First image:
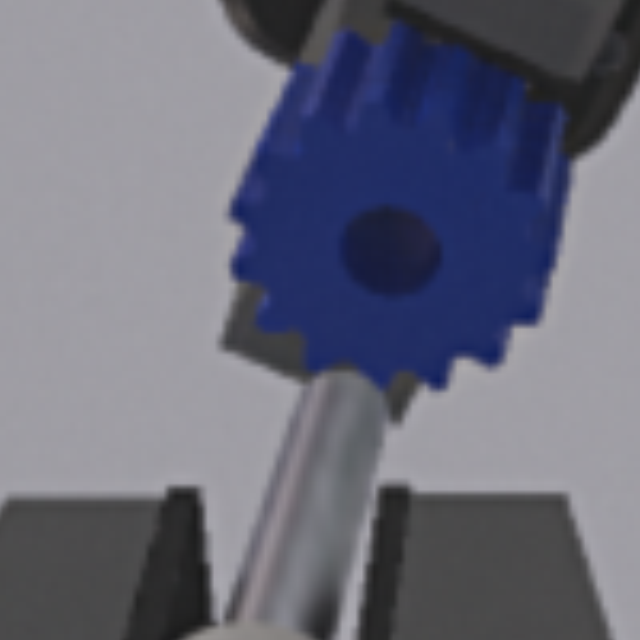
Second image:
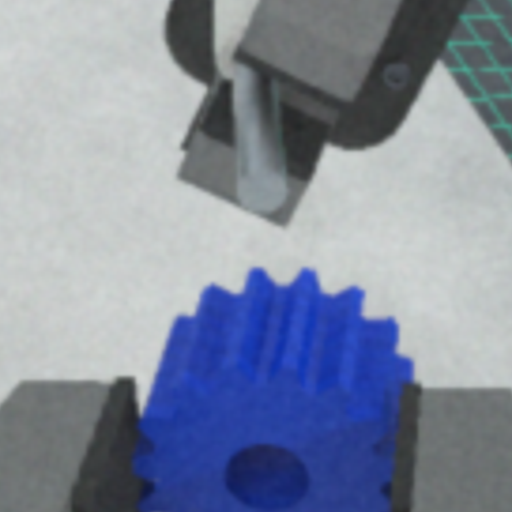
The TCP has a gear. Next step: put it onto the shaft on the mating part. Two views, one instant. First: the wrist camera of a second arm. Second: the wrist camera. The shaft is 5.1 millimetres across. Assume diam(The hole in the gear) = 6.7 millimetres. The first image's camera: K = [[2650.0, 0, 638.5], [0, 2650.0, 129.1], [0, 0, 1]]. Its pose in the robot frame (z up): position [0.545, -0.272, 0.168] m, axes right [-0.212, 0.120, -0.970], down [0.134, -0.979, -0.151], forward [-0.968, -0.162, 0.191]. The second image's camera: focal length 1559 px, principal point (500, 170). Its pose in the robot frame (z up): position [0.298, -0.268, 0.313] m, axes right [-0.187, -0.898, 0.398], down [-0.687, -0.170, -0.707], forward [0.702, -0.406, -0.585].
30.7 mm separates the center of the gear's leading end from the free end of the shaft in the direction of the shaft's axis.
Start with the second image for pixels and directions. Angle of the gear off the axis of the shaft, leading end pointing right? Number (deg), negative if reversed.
10
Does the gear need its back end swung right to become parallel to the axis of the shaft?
Yes
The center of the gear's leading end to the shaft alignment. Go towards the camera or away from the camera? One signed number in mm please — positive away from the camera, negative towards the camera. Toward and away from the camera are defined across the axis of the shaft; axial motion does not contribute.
0
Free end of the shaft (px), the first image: (341, 415)
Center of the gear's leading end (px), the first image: (390, 251)
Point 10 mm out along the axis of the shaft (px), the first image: (361, 348)
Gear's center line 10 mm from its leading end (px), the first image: (411, 183)
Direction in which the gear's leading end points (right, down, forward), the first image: [-0.06, 0.43, -0.90]
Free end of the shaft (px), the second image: (262, 191)
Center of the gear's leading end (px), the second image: (288, 372)
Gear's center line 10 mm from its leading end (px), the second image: (273, 446)
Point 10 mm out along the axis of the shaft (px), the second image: (265, 243)
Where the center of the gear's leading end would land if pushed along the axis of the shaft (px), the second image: (274, 193)
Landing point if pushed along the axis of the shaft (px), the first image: (336, 437)
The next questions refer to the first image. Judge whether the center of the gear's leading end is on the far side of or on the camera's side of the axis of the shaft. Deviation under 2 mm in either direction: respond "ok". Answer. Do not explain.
ok
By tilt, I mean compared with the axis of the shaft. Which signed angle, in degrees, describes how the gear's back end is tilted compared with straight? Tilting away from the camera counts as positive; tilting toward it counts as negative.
-10°
